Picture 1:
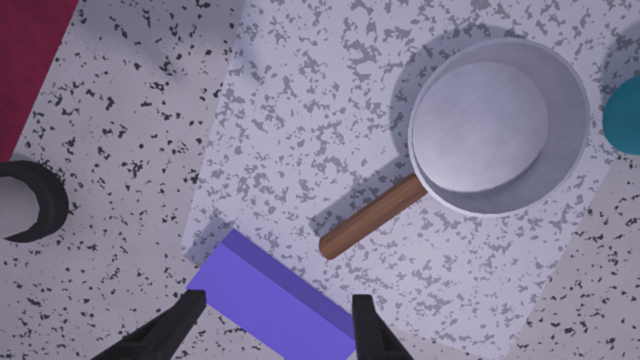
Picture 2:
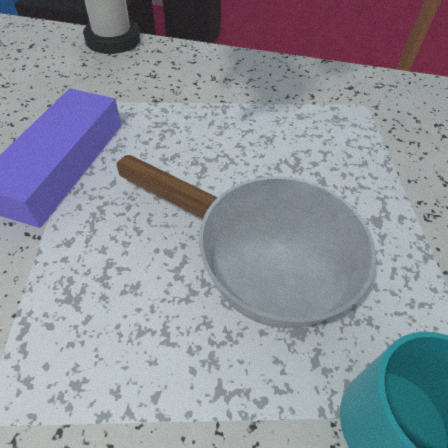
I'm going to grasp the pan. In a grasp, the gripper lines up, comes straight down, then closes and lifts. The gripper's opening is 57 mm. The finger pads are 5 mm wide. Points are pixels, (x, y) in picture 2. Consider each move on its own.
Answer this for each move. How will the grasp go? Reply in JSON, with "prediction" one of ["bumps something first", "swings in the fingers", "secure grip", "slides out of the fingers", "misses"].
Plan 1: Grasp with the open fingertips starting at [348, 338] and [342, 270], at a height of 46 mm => {"prediction": "misses"}
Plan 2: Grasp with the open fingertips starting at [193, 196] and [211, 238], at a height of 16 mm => {"prediction": "bumps something first"}
